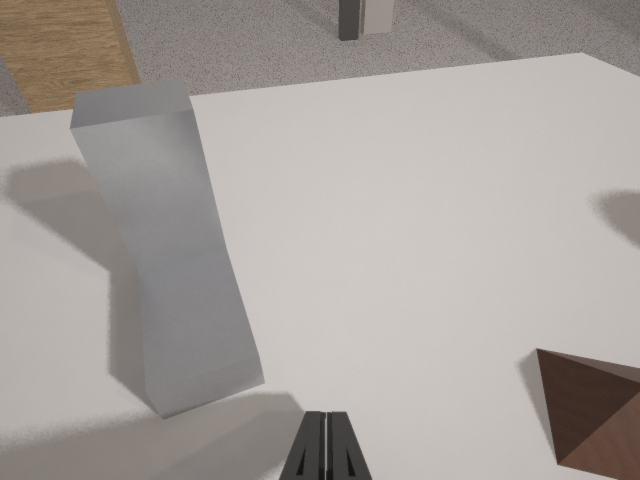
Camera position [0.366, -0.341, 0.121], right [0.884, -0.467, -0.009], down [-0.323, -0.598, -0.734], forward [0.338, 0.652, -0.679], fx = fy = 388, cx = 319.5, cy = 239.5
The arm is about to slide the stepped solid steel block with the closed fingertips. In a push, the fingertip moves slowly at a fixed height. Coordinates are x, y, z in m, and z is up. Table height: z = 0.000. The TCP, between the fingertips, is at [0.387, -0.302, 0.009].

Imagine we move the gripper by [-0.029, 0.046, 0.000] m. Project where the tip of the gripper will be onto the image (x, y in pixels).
[182, 344]

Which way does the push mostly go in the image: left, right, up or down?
left

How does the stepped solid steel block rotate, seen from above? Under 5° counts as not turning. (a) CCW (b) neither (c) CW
c

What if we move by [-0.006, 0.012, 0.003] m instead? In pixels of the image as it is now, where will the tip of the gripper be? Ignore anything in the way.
[287, 395]

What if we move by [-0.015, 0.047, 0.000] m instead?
[221, 325]
